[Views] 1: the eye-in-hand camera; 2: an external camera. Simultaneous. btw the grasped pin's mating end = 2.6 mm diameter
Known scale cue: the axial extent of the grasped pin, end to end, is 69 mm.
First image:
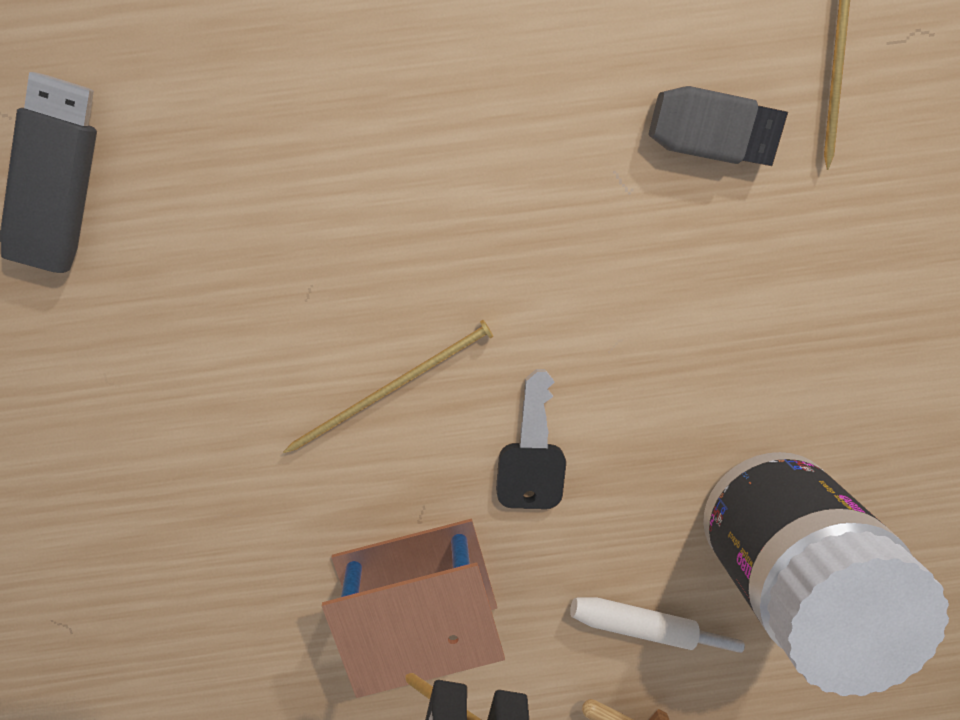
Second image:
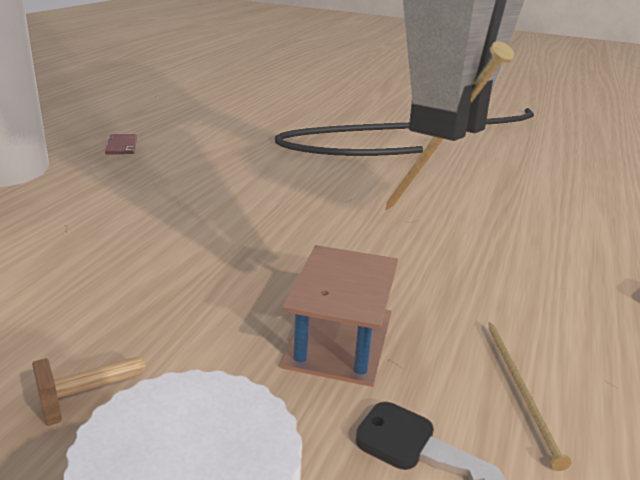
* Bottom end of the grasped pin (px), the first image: (406, 675)
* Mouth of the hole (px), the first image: (453, 639)
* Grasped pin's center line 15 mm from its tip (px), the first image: (425, 688)
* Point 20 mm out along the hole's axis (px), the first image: (456, 690)
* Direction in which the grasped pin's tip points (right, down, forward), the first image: [-0.36, 0.19, 0.92]
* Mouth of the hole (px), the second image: (324, 292)
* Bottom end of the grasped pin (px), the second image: (385, 209)
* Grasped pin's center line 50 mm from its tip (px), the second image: (462, 106)
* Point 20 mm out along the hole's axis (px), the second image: (327, 241)
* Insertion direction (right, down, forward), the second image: [-0.05, 0.88, 0.47]
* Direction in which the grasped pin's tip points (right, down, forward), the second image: [-0.31, 0.49, 0.81]
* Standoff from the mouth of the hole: 30.3 mm
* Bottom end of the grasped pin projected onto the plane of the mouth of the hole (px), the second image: (376, 288)
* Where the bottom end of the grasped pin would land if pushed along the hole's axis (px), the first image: (408, 598)

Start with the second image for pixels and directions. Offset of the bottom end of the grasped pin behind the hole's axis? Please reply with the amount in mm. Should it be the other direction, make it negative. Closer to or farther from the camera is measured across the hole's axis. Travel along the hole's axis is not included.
5.8

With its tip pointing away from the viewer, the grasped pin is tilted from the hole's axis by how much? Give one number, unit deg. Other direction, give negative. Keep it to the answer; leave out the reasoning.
29

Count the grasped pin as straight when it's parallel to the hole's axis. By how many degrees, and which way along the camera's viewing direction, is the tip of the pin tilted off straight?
29° away from the camera

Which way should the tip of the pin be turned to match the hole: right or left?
Right

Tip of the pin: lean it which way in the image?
Right

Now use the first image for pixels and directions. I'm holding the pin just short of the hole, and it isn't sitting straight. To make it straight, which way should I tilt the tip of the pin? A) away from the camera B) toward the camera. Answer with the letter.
B

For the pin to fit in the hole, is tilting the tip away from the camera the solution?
No

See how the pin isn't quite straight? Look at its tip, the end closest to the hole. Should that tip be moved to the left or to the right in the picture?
Right
